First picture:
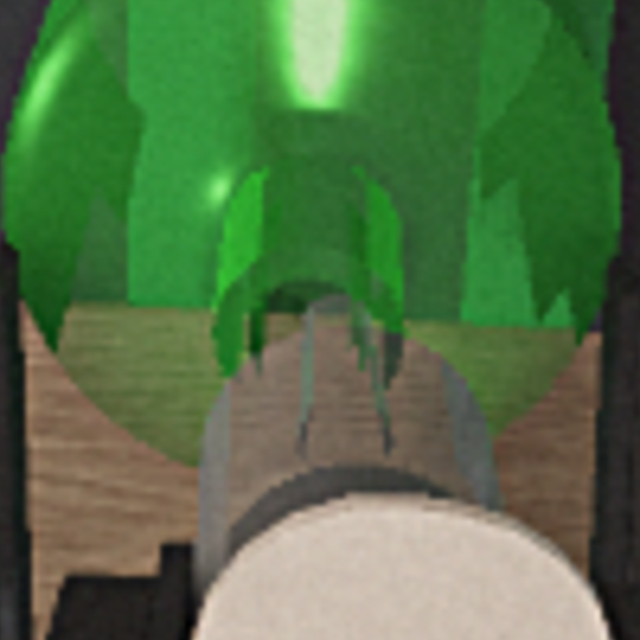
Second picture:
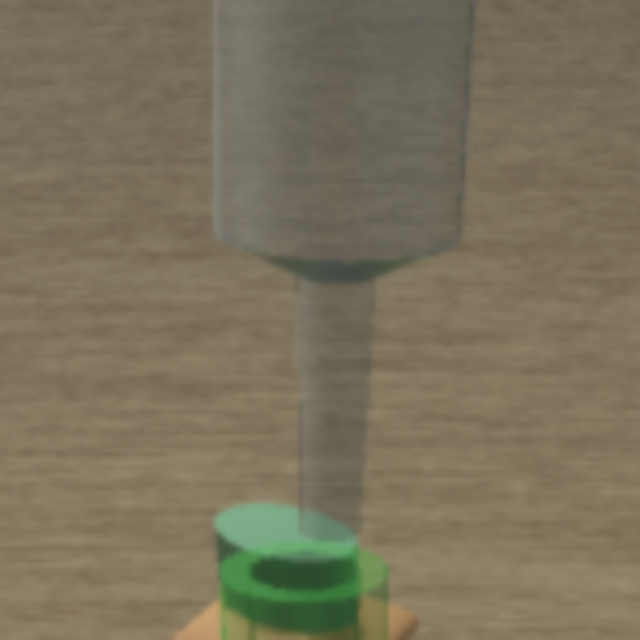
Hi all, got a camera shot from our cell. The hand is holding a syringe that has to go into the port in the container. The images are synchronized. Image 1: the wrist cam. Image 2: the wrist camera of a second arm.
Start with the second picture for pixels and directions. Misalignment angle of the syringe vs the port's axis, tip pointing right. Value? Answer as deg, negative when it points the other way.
-2
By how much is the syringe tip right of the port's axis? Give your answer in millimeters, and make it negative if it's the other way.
+2.0
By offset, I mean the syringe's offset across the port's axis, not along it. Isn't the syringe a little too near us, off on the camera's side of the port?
No
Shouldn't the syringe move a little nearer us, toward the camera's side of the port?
Yes
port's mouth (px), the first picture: (308,337)
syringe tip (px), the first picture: (337,327)
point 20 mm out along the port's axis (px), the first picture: (305,449)
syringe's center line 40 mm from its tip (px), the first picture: (354,584)
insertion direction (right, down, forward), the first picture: [-0.03, -0.45, 0.89]
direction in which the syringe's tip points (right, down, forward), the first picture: [-0.06, -0.46, 0.89]
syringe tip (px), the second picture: (329,531)
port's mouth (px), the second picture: (304,570)
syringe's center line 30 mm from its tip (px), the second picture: (340,132)
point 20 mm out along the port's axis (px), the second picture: (302,314)
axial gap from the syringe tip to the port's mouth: 2.6 mm
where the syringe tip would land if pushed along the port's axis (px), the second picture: (329,562)
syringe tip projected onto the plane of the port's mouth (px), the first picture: (337,313)
